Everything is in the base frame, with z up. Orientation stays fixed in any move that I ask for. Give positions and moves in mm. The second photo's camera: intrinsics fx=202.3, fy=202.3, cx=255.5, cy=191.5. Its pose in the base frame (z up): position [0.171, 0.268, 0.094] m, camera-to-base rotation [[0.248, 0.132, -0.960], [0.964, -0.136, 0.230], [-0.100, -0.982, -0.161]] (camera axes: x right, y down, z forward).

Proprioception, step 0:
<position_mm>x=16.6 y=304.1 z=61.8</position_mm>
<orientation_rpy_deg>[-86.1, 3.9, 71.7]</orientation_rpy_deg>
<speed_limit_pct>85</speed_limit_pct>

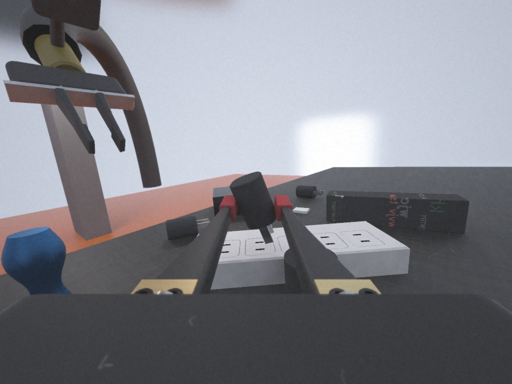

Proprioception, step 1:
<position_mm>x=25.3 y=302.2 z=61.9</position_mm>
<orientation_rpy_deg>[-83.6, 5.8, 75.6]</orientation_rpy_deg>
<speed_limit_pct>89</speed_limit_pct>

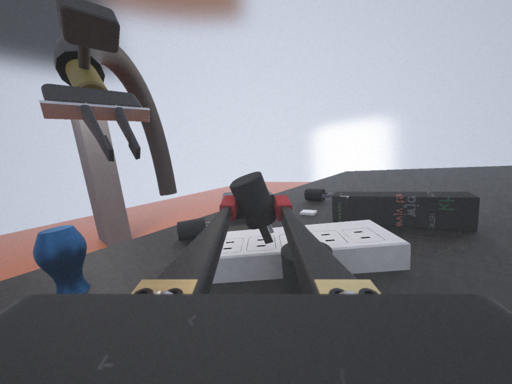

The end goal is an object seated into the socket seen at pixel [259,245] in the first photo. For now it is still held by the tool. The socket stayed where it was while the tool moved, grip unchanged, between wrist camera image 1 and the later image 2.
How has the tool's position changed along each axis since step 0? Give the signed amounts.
x=8.7 y=-1.9 z=0.1

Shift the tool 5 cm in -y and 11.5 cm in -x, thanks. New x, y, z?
x=-89.7 y=252.2 z=61.9

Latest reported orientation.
[-83.6, 5.8, 75.6]
